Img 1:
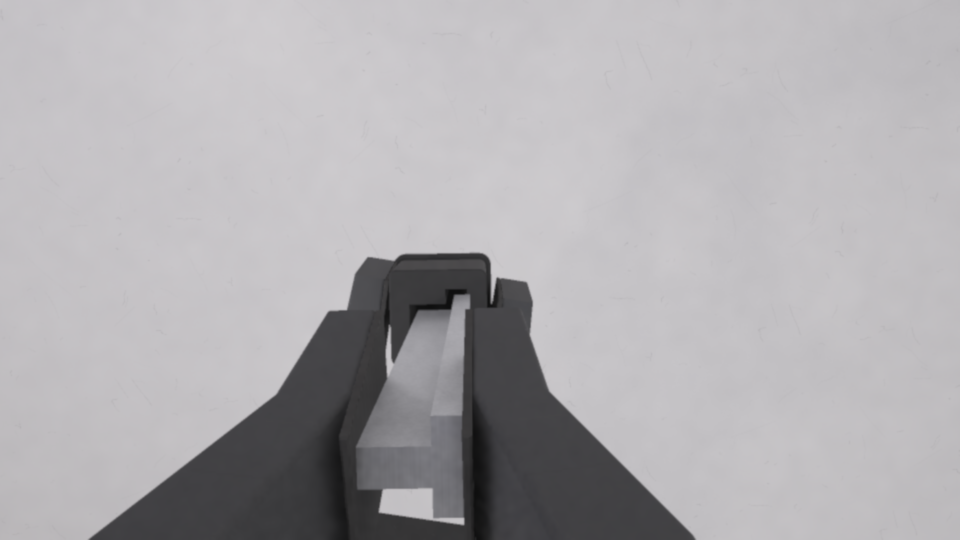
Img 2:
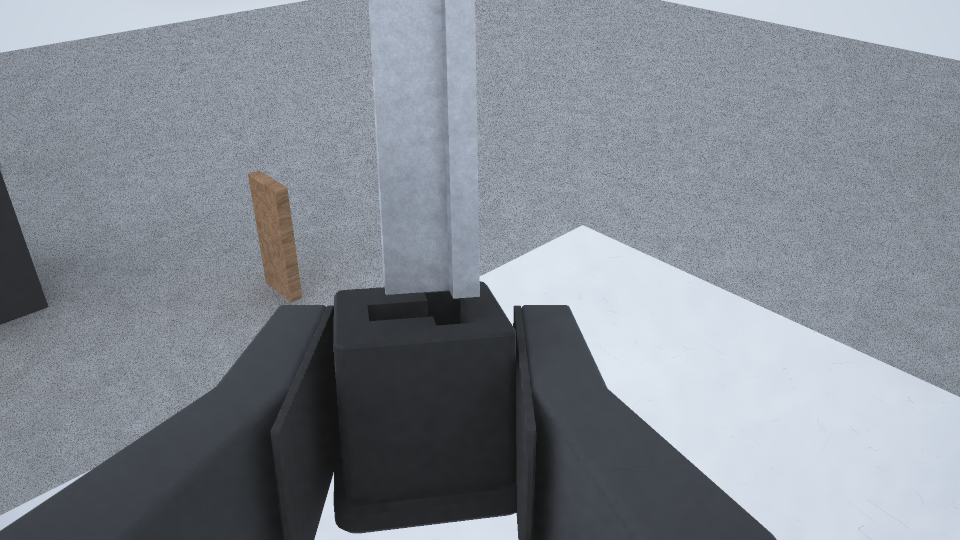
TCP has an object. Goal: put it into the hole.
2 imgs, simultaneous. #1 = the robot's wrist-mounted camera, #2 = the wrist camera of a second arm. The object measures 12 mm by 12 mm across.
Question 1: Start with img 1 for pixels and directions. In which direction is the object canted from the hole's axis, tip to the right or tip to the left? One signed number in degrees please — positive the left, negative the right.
0

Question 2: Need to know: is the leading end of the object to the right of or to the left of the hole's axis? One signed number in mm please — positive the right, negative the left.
1.6

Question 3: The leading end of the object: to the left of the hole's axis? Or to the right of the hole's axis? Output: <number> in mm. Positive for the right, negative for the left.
1.6

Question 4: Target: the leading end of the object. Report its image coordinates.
(444, 320)

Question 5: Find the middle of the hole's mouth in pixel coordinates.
(438, 317)

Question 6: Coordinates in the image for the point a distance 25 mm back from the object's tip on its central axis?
(439, 343)

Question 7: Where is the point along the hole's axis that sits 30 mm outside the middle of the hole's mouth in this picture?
(430, 345)

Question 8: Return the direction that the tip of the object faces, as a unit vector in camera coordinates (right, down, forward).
[0.00, -0.11, 0.99]

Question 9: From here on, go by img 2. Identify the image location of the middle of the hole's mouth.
(418, 309)

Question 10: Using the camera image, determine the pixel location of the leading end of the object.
(429, 286)

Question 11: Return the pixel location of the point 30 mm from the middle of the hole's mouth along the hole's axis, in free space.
(409, 85)

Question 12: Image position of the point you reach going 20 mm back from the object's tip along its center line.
(423, 138)

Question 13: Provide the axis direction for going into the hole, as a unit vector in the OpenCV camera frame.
[0.02, 0.96, 0.28]

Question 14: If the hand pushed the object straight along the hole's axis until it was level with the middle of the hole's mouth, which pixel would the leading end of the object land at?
(429, 308)

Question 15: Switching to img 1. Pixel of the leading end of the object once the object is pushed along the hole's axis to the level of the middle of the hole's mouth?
(445, 318)
